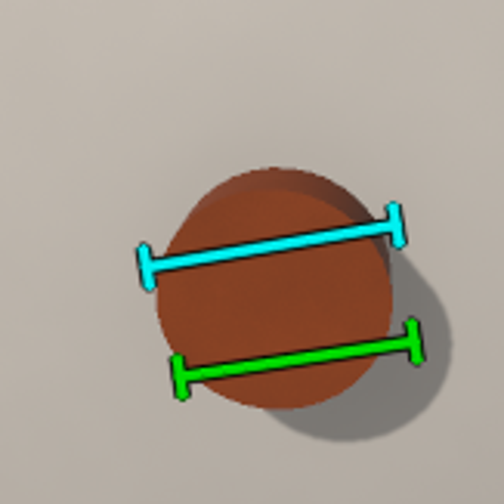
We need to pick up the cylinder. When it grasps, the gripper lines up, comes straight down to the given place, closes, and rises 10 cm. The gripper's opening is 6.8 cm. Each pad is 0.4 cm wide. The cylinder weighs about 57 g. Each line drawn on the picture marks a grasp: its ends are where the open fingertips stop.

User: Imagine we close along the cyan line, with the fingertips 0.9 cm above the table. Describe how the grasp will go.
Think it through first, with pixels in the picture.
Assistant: Open fingertips: (146, 267) and (396, 225)
Way in: clear.
The fingers overlap it by 1.2 cm from their tips.
Width at the pads: 5.7 cm
Once gripped, the pads press on it about 15° from head-on.
Weight: about 57 g
Center of mass: (276, 289), 1.2 cm horizontally from the middle of where it's gripped
The pads can hold that.
Answer: It's held firmly, and lifts cleanly.
